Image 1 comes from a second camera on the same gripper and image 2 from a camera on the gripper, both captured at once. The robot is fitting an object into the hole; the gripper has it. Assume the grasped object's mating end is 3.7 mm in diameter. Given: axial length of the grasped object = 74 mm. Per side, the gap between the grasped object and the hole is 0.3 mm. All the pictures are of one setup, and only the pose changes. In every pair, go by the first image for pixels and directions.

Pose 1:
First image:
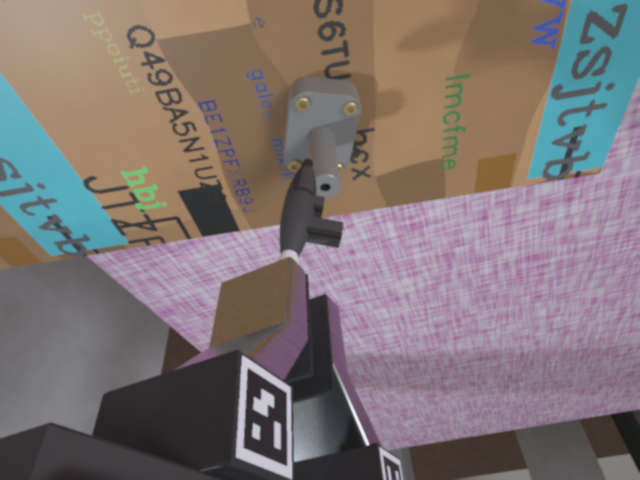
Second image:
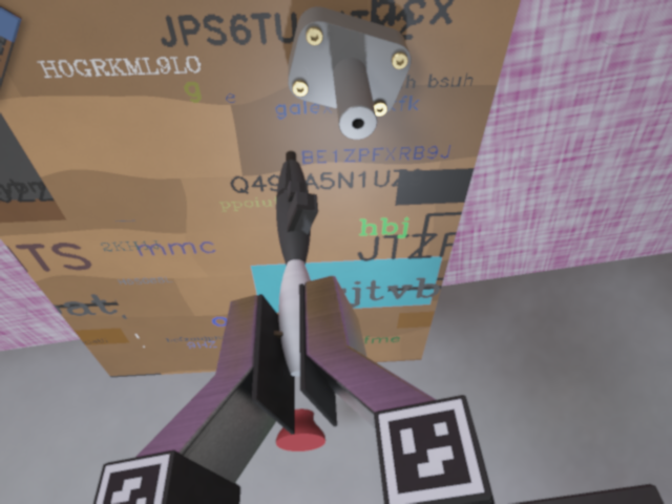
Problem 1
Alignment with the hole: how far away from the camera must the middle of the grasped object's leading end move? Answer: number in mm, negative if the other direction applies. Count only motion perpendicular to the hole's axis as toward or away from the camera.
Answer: 23.0
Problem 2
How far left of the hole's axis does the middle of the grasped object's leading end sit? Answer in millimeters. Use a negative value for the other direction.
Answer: 5.8
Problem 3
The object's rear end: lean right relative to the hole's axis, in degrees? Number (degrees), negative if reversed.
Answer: -10
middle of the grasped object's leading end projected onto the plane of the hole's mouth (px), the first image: (306, 143)
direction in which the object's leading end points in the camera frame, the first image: [0.12, -0.78, 0.62]

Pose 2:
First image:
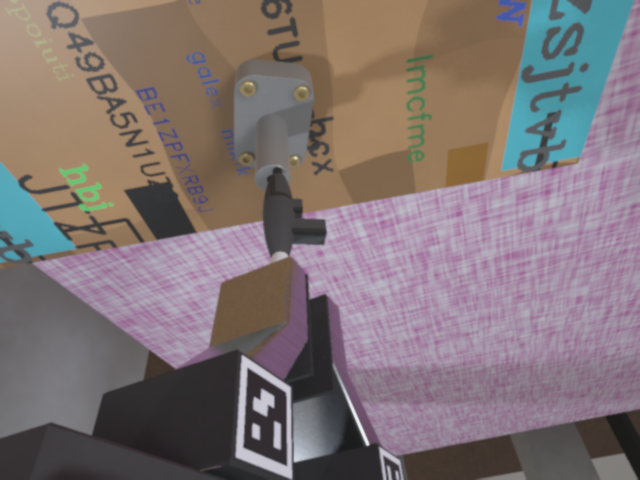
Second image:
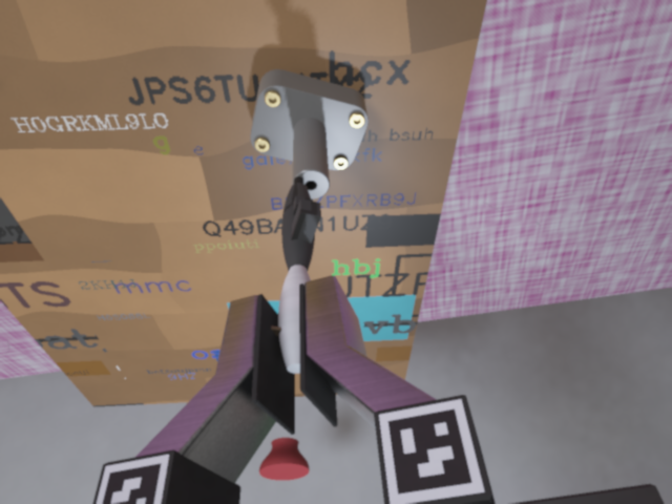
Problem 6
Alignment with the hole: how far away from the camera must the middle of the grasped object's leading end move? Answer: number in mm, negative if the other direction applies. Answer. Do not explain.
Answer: 4.7
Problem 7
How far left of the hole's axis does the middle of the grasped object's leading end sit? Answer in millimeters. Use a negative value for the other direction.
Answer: -1.8
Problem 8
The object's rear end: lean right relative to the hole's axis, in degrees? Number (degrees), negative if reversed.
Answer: 0
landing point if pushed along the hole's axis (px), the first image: (277, 169)
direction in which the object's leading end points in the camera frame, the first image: [-0.08, -0.73, 0.67]

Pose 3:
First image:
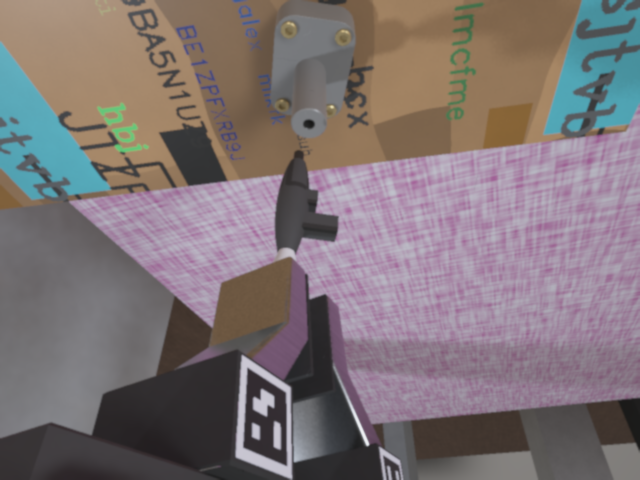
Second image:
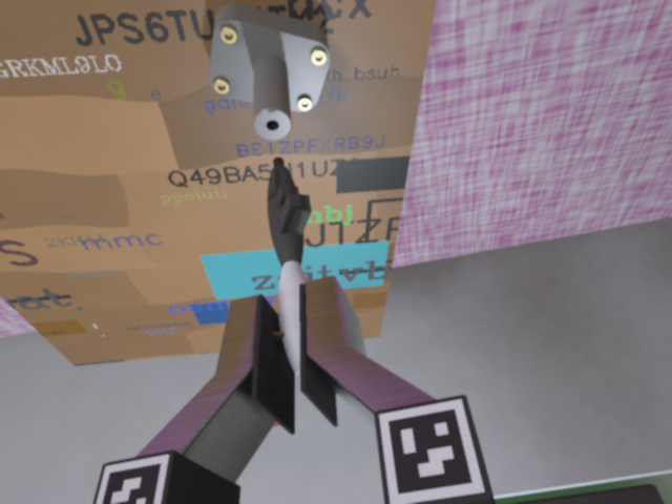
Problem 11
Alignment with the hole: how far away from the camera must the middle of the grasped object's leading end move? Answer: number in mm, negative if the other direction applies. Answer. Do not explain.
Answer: -2.0
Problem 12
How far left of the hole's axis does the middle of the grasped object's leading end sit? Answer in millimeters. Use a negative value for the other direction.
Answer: 3.3
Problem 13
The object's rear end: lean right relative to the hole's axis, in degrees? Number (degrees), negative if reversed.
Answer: -4
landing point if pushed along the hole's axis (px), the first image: (300, 128)
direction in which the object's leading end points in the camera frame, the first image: [0.06, -0.82, 0.57]

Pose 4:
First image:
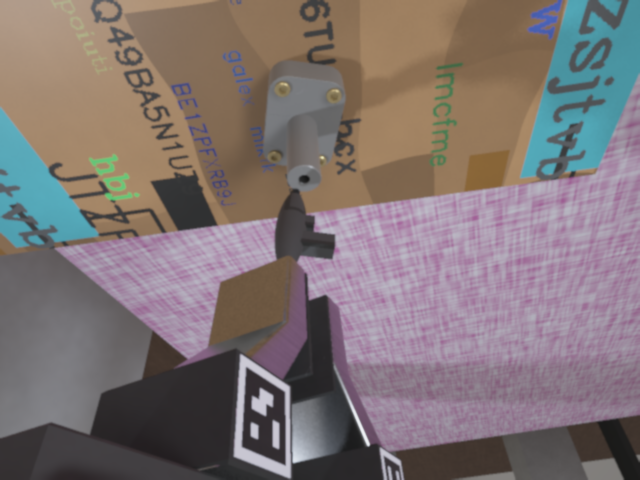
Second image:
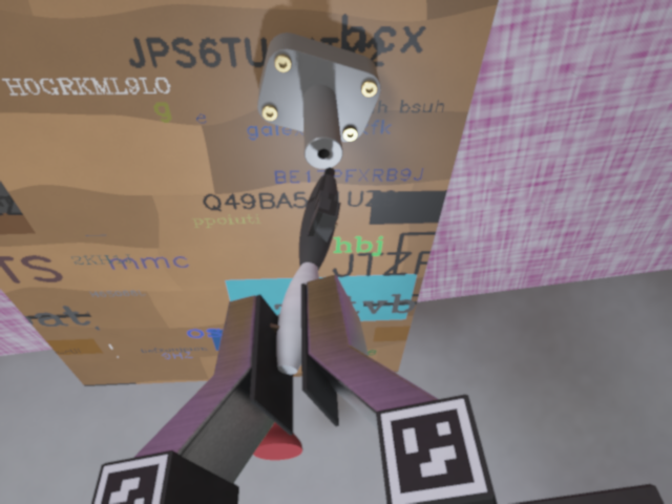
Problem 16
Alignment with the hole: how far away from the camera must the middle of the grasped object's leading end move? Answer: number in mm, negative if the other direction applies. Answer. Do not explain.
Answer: -2.6
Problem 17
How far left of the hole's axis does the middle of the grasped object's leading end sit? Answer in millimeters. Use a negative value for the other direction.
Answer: 3.6
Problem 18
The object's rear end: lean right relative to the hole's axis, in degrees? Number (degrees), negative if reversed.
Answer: -4
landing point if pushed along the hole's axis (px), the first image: (295, 184)
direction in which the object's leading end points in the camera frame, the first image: [0.02, -0.61, 0.79]

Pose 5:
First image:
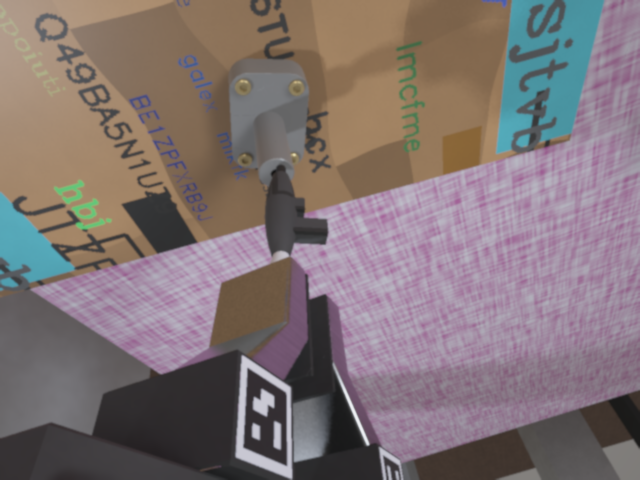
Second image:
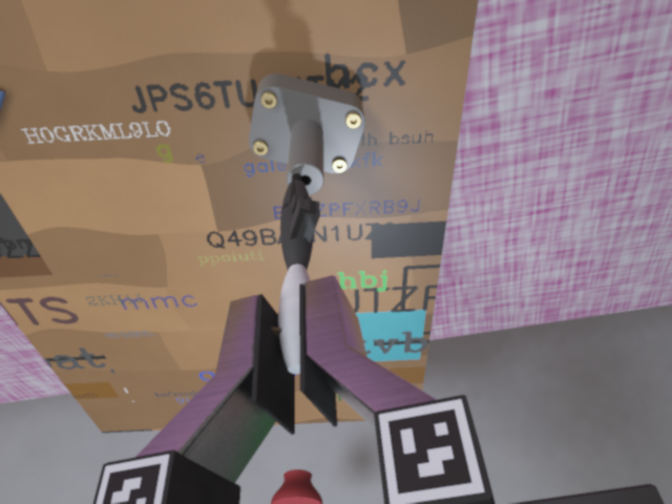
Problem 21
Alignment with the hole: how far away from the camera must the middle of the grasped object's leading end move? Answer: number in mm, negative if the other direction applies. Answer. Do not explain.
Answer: 3.1
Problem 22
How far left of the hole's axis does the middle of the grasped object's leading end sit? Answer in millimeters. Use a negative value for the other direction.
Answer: -1.9
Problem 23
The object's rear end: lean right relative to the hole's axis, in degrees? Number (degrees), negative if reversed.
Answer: -6
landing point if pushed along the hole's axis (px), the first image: (280, 166)
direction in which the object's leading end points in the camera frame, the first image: [-0.06, -0.75, 0.66]
